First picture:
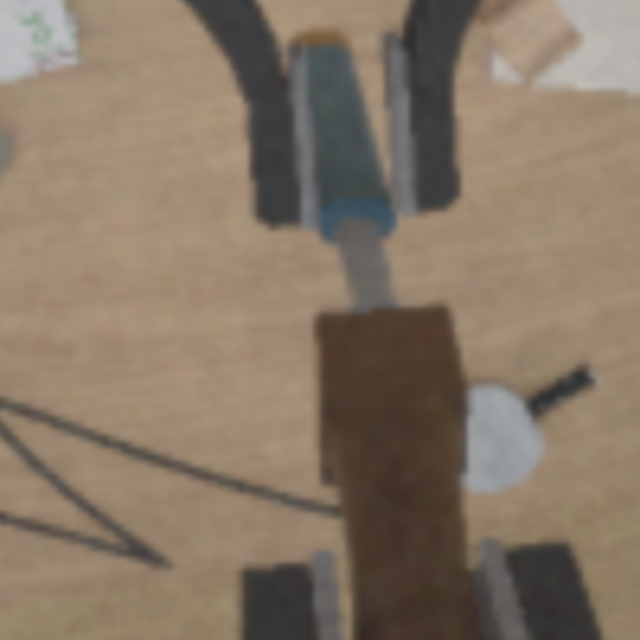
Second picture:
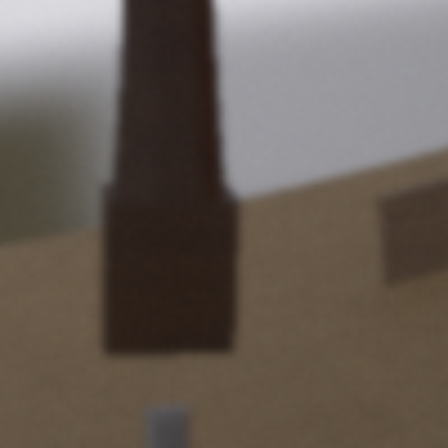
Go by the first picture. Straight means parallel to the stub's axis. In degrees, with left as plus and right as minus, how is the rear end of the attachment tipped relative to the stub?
+2°
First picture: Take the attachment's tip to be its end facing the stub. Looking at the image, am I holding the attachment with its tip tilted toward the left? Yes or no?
No
